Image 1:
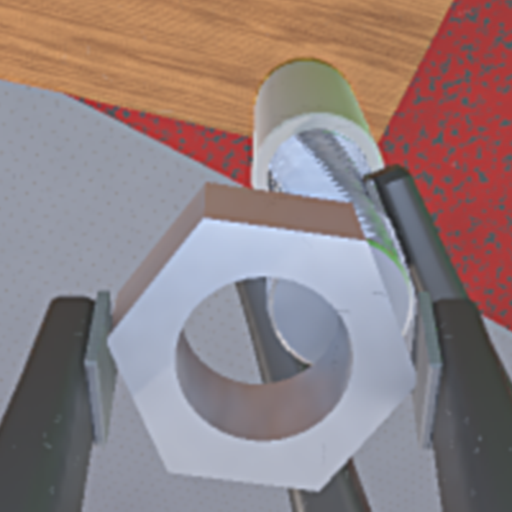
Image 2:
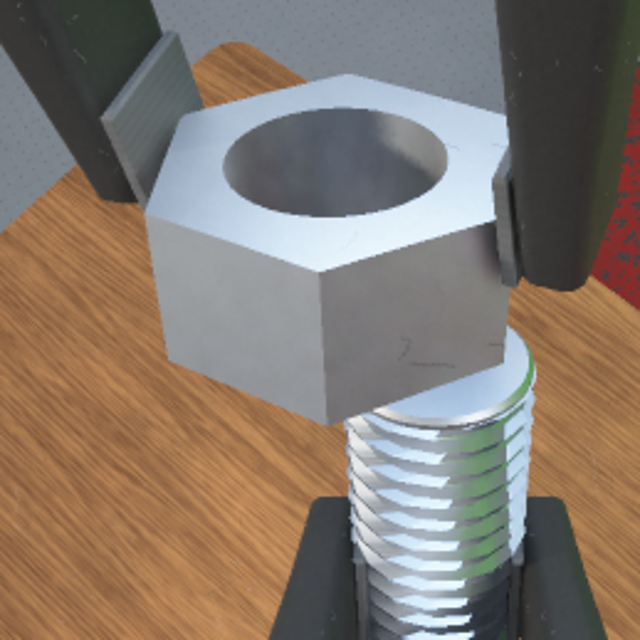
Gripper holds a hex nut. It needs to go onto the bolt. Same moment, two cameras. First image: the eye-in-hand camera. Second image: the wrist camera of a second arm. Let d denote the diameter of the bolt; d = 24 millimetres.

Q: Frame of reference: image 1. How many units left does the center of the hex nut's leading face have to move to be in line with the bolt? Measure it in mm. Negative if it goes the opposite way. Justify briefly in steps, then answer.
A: Leading end at (260, 310), bolt at (341, 305)
Gap along the axis ≈ 4.3 mm
Pushed straight on, it lands at (260, 301)
Its miss has a component of 80.5 px left
Scale that way ≈ 6.31 px/mm
Offset = 80.5 / 6.31 = 12.8 mm
So: -12.8
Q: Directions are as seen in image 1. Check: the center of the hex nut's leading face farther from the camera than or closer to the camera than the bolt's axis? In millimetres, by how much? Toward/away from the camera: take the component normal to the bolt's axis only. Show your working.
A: Image 1: leading end at (260, 310), bolt at (341, 305)
Image 2: leading end at (340, 304), bolt at (437, 358)
Let g be the gap along the axis, d the offset away from image 1's camera, and s the offset to the right in image 1
s ≈ -12.8 mm
In image 1 it looks -1.4 mm out along the axis: 0.34 g + 0.94 d + 0.09 s = -1.4
In image 2 it looks 6.6 mm out along the axis: 0.78 g - 0.6 d - 0.17 s = 6.6
Solving: g = 4.3 mm, d = -1.8 mm
So: 1.8 mm closer
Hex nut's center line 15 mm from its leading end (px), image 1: (263, 346)
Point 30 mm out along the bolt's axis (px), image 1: (354, 379)
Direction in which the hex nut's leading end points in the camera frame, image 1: [0.01, -0.39, 0.92]
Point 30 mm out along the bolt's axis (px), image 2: (437, 134)
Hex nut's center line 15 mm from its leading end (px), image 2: (336, 199)
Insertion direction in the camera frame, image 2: [0.00, 0.66, 0.75]
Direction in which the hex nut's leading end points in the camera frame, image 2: [-0.03, 0.65, 0.76]
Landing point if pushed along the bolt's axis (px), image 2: (342, 332)
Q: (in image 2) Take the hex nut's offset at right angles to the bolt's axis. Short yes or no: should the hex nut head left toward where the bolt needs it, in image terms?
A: No
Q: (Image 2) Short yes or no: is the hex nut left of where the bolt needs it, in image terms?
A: Yes
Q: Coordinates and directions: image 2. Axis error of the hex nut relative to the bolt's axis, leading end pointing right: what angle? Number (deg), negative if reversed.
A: -1
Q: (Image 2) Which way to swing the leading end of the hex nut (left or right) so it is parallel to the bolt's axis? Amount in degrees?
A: 1 degree right
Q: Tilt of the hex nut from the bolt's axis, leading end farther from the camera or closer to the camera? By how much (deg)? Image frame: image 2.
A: 1 degree farther
